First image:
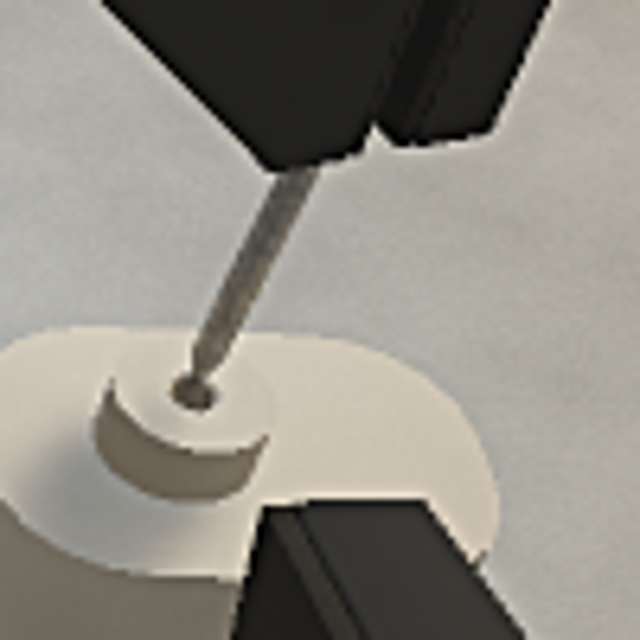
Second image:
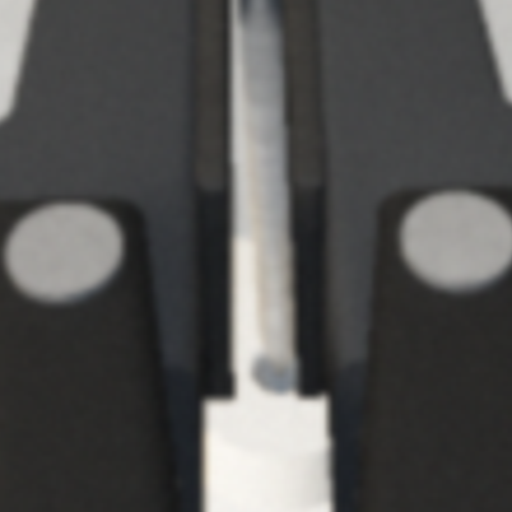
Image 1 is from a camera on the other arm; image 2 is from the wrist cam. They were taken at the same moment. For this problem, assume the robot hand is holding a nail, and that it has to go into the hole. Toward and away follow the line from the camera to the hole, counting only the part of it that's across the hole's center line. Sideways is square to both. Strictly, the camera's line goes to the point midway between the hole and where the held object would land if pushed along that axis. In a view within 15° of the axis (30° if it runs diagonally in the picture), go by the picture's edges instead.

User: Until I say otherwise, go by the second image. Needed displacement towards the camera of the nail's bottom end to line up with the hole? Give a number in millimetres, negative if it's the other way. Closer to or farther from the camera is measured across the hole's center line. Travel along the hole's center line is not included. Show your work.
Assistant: The second image: leading end at (280, 374), hole at (281, 368)
The first image: leading end at (191, 386), hole at (194, 393)
Let g be the gap along the axis, d the offset away from the second image's camera, and s the offset to the right in the second image
s ≈ 0.0 mm
In the second image it looks -0.4 mm out along the axis: 0.61 g + 0.79 d = -0.4
In the first image it looks 0.4 mm out along the axis: 0.76 g - 0.48 d - 0.44 s = 0.4
Solving: g = 0.1 mm, d = -0.6 mm
Answer: -0.6
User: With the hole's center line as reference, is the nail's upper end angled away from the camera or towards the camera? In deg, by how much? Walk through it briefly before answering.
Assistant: If it were straight, the nail would be seen about 37° from end-on
It's seen about 41° from end-on
Its upper end leans 41 - 37 = 4° away from the camera, so its leading end points towards the camera
Answer: Away, 4°
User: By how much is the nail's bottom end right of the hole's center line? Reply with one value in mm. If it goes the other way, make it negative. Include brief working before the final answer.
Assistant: Leading end at (280, 374), hole at (281, 368)
Gap along the axis ≈ 0.2 mm
Pushed straight in, it lands at (280, 376)
Its miss has a component of 0.5 px left
Scale that way ≈ 14.96 px/mm
Offset = 0.5 / 14.96 = 0.0 mm
Answer: 0.0
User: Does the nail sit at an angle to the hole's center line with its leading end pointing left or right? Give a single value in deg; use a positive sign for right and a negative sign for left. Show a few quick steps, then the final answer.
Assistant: Leading end at (280, 374)
30 mm back along its center line: (261, 20)
If it were straight, that would be at (275, 44)
The difference has a component of 13.0 px left
At about 17.18 px/mm, that's 13.0 / 17.18 = 0.8 mm
Its upper end leans asin(0.8 / 30) = 2° that way, so its leading end points right
Answer: 2
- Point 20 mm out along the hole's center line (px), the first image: (268, 204)
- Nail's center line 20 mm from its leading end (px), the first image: (280, 209)
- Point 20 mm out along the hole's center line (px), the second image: (277, 159)
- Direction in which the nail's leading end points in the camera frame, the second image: [0.04, 0.85, 0.52]
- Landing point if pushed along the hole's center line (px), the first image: (191, 388)
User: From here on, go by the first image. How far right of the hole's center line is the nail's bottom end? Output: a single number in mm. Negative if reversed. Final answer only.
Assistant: -0.4
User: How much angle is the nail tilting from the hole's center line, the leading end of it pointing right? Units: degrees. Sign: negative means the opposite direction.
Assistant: -4
